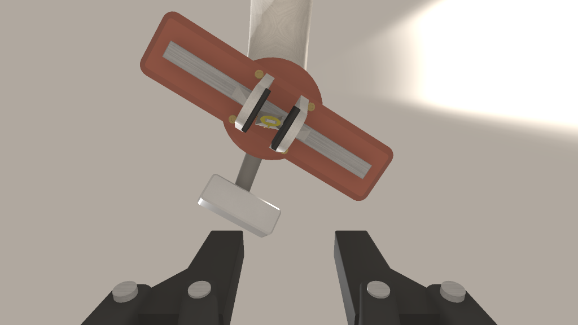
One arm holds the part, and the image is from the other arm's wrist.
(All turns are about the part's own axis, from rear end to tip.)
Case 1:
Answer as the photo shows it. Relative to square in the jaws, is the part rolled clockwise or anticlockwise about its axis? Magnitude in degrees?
18° anticlockwise
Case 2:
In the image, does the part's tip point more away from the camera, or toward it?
Toward
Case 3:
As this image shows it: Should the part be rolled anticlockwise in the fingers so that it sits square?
No
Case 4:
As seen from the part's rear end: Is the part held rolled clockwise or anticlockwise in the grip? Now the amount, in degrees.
18° clockwise
